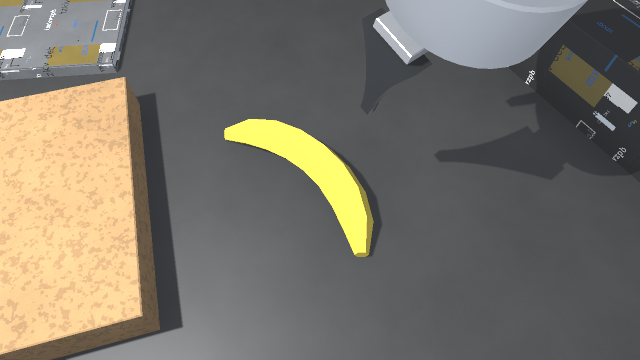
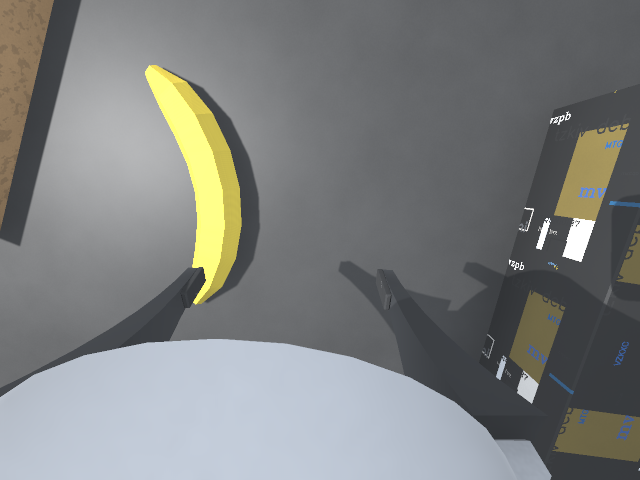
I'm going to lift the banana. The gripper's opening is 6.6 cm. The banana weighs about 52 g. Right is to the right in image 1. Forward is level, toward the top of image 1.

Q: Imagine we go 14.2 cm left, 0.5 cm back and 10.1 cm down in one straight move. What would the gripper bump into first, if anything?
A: The banana
